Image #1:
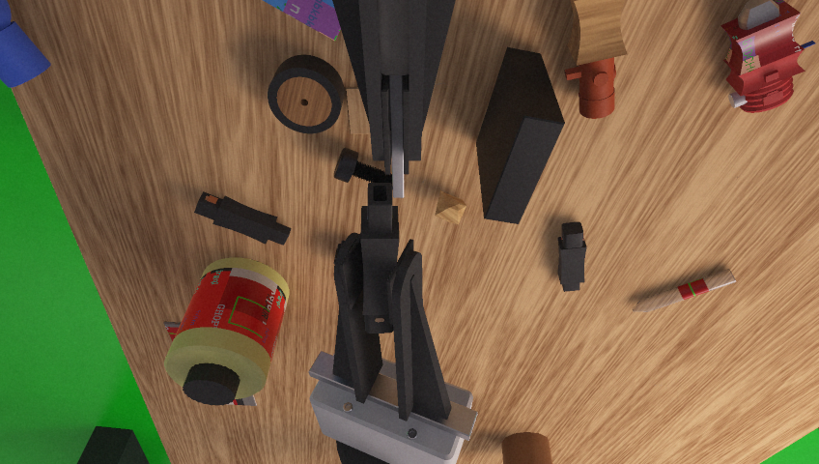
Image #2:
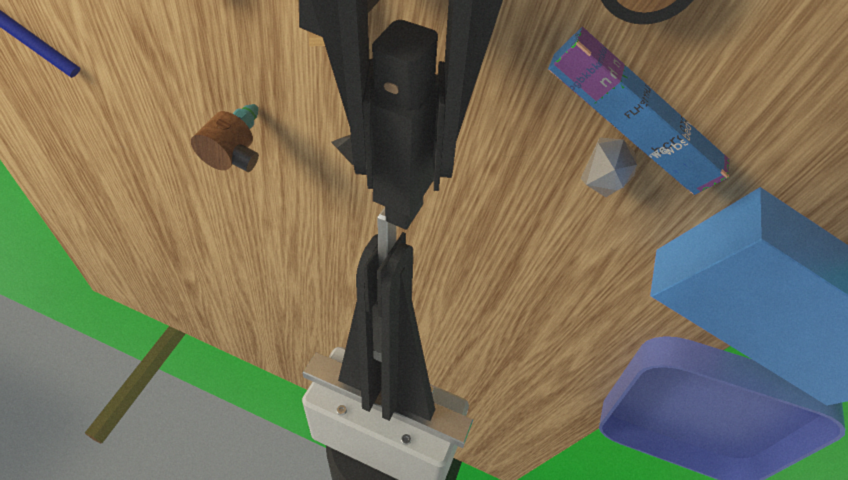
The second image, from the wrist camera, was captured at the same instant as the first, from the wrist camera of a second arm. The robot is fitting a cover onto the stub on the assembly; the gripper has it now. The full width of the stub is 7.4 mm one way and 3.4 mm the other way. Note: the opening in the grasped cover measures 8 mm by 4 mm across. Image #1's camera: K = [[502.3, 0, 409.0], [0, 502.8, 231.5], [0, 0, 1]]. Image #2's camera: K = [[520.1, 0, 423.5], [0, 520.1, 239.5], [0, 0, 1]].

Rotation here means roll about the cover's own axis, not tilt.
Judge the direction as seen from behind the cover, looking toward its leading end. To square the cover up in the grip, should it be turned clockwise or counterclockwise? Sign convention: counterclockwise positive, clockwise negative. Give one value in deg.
26
